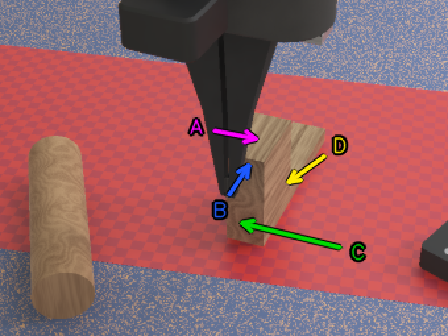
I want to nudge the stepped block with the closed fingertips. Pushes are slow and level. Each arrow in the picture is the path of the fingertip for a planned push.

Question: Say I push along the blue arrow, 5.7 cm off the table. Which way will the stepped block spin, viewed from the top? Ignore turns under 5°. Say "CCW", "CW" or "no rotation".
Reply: no rotation
